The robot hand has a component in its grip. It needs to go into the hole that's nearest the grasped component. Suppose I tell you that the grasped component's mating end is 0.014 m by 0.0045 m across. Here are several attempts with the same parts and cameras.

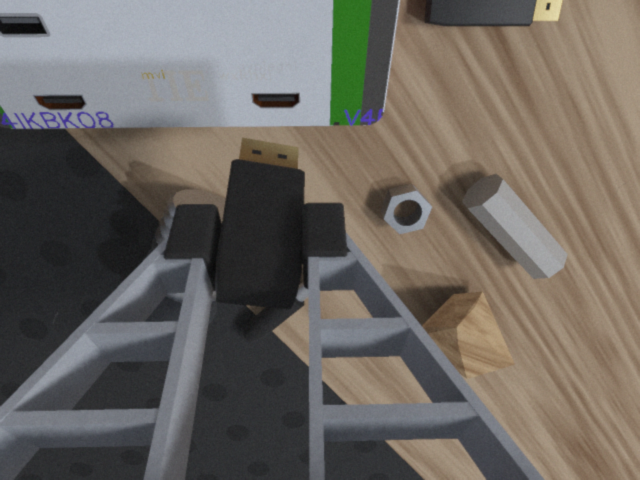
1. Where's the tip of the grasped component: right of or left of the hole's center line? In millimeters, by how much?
left, 1 mm
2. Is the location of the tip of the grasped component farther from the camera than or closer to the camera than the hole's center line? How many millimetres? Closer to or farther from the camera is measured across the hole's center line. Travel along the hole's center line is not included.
closer, 8 mm
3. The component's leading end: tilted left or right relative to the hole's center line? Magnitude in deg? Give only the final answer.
right, 0.6 degrees
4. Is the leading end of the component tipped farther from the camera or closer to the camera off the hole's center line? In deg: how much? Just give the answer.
closer, 5.1 degrees
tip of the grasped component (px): (269, 148)
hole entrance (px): (276, 100)
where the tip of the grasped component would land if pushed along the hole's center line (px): (274, 75)

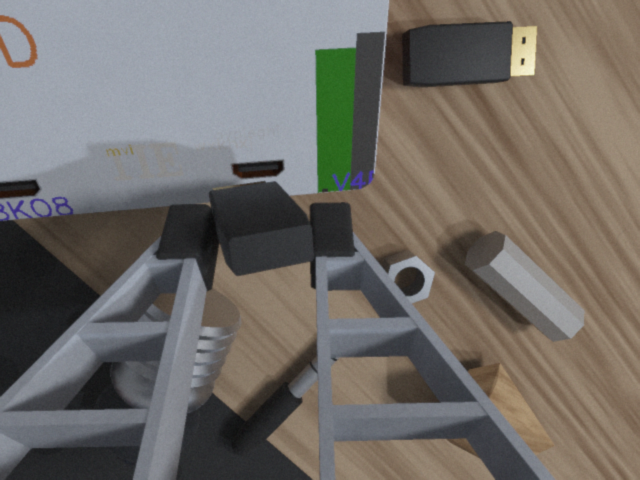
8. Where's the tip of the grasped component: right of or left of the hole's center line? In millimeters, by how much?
left, 5 mm
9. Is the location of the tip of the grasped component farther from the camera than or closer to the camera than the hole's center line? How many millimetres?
farther, 1 mm
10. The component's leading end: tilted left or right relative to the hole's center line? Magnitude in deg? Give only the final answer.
left, 9.1 degrees
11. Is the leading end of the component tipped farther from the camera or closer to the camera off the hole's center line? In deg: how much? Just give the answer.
farther, 18.0 degrees
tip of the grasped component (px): (240, 192)
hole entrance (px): (258, 169)
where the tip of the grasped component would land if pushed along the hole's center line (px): (240, 173)

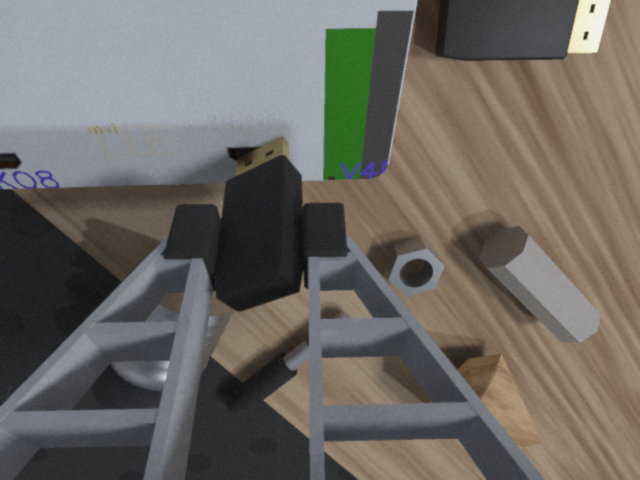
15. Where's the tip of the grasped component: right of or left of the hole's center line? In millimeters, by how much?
right, 2 mm
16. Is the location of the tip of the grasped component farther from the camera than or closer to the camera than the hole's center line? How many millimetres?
closer, 1 mm
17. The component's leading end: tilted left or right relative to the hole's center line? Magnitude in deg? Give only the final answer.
left, 0.1 degrees
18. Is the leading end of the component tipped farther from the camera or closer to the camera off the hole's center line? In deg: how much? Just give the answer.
closer, 0.5 degrees
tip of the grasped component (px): (264, 152)
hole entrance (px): (257, 154)
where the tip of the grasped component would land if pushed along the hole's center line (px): (264, 152)

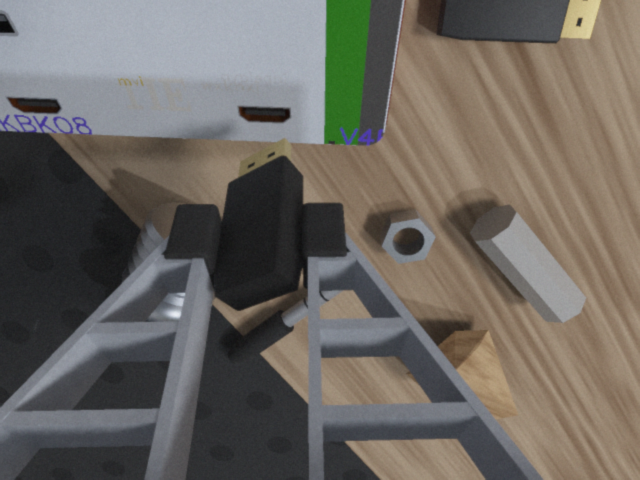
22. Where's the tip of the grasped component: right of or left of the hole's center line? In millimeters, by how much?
right, 3 mm
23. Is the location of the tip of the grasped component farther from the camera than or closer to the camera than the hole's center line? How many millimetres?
closer, 2 mm
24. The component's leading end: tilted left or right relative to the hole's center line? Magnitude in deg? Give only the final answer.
left, 4.0 degrees
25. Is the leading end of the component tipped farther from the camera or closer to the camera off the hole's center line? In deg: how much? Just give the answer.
farther, 2.7 degrees
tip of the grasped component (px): (267, 155)
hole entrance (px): (264, 114)
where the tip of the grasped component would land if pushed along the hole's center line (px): (276, 111)

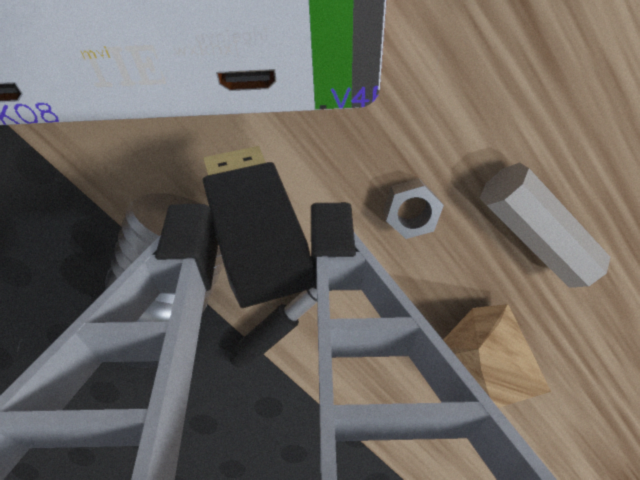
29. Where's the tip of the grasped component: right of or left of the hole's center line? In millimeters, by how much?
left, 1 mm
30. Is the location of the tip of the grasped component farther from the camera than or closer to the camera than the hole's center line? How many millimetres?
farther, 12 mm
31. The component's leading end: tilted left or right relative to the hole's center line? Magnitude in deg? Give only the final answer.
left, 17.3 degrees
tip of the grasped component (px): (232, 157)
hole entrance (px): (247, 80)
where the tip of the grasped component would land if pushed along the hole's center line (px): (239, 118)

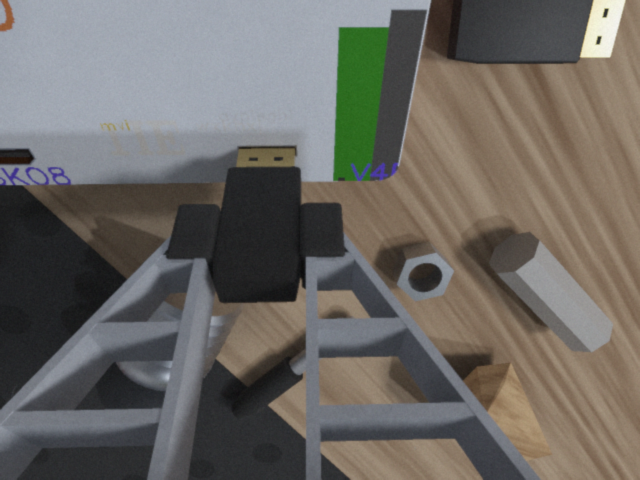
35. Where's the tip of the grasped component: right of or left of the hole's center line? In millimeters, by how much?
0 mm
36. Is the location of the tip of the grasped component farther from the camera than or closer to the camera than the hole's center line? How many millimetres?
0 mm
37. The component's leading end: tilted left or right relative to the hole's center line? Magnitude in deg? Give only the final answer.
0.0 degrees
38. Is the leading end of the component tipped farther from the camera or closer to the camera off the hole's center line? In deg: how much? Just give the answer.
0.0 degrees
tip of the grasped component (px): (267, 155)
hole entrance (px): (267, 154)
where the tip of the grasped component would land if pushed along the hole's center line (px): (267, 154)

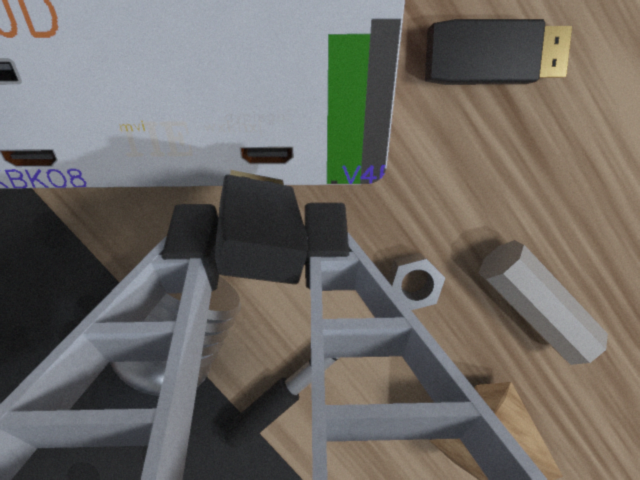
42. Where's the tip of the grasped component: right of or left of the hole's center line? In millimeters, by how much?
left, 2 mm
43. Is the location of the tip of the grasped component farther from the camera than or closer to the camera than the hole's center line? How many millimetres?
farther, 3 mm
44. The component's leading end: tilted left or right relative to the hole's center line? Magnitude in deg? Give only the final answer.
left, 5.7 degrees
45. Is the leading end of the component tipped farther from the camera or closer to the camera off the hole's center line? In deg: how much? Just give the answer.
farther, 11.2 degrees
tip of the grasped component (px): (255, 182)
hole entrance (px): (267, 155)
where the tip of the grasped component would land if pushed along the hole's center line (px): (259, 163)

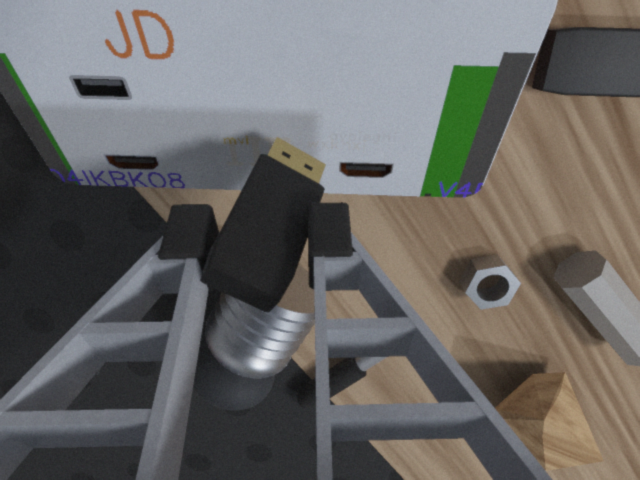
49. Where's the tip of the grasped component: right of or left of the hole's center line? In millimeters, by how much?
left, 18 mm
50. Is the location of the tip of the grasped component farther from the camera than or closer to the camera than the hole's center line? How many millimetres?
closer, 11 mm
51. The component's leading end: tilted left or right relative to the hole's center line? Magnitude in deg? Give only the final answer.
right, 12.1 degrees
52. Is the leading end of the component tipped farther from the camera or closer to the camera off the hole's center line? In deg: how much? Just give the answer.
closer, 0.8 degrees
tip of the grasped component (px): (298, 155)
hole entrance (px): (365, 170)
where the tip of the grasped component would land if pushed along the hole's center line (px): (300, 137)
